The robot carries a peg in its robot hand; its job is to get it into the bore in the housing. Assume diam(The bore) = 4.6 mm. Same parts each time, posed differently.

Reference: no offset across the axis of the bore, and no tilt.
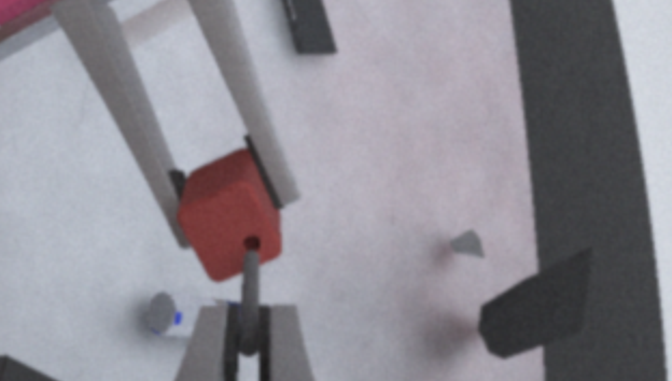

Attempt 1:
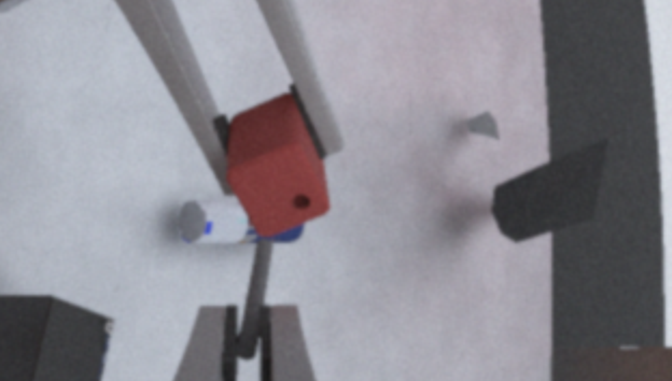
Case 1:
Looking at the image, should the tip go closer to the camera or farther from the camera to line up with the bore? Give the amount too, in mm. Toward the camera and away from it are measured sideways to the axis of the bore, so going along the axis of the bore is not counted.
Closer, 1.7 mm
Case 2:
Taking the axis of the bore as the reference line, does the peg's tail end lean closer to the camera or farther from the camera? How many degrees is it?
Closer, 7°
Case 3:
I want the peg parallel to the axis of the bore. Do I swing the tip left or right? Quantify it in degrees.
Left, 5°
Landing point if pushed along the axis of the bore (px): (264, 209)

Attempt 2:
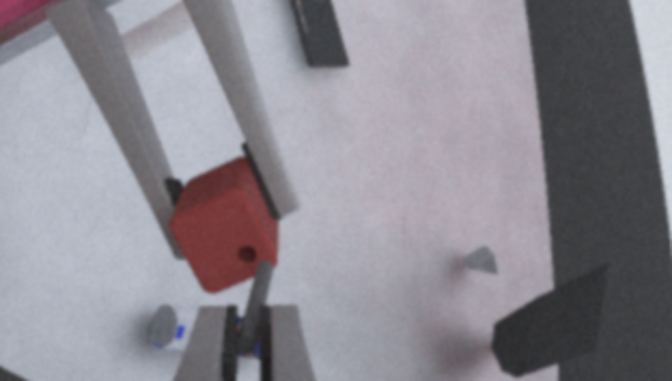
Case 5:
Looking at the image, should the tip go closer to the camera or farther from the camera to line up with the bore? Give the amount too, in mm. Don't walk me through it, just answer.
Closer, 2.0 mm
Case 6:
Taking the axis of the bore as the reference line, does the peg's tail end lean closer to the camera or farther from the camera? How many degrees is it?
Closer, 2°
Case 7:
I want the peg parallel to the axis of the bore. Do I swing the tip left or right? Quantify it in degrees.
Left, 4°
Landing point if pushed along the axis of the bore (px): (265, 263)

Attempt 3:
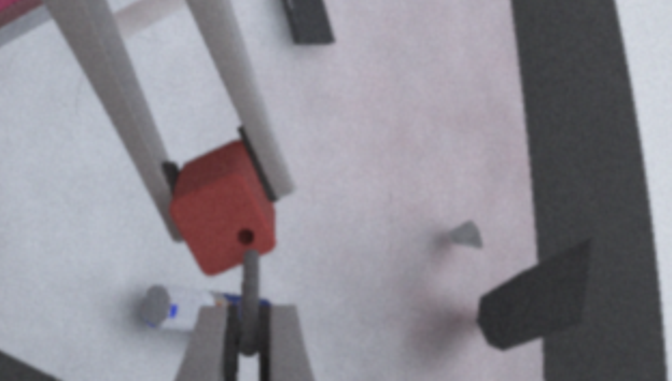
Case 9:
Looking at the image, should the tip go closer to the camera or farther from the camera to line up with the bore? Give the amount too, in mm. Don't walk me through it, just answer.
Closer, 2.1 mm
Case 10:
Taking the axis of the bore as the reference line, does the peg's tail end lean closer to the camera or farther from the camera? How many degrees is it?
0°
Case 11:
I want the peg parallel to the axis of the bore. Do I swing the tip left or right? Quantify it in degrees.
0°
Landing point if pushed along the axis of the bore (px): (251, 245)

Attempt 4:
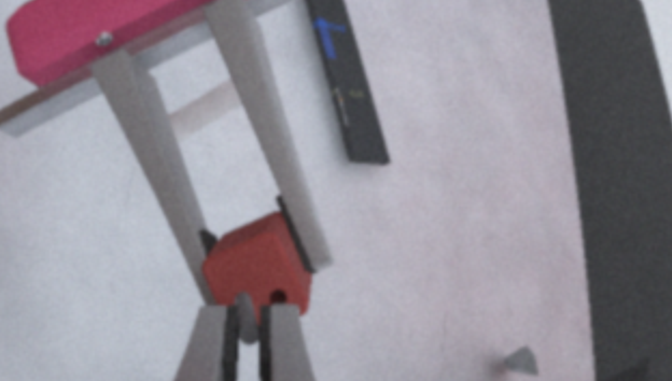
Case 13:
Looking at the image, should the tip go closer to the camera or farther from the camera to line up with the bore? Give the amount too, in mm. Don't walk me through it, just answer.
Closer, 3.0 mm
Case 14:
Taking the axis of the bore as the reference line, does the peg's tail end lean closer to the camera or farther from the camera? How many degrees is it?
Closer, 9°
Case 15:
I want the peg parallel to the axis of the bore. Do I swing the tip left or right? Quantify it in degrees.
Right, 6°
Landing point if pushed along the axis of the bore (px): (243, 299)

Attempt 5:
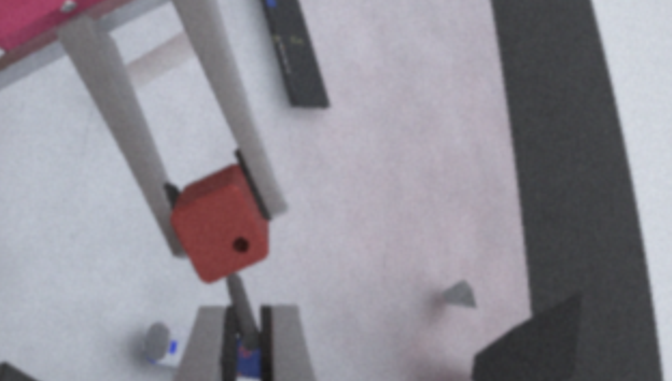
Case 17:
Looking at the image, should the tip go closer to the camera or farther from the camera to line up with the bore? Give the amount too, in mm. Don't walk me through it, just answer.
Closer, 2.8 mm
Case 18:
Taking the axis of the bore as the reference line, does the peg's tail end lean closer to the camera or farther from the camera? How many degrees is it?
Closer, 4°
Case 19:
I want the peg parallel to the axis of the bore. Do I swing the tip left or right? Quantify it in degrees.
Right, 6°
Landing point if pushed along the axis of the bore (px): (236, 255)

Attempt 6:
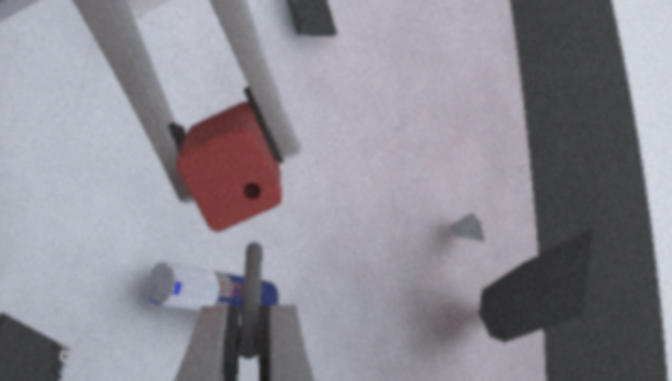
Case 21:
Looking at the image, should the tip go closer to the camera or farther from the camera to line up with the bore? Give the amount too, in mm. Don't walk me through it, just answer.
Closer, 10.4 mm
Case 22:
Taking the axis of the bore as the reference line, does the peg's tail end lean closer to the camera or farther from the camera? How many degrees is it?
Farther, 4°
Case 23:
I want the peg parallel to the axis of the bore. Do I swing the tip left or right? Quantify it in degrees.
Left, 1°
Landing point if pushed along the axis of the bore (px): (254, 230)

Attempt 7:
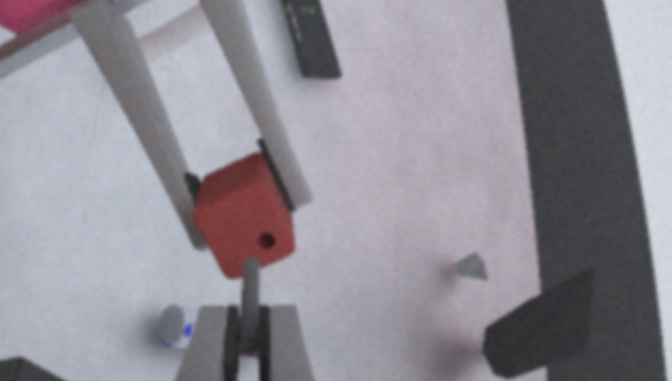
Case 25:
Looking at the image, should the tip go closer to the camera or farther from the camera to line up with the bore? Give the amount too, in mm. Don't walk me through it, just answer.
Closer, 1.0 mm
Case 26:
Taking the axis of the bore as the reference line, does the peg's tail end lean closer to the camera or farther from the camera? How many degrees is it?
0°
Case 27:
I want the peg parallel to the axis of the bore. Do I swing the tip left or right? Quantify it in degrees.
0°
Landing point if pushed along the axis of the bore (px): (252, 244)
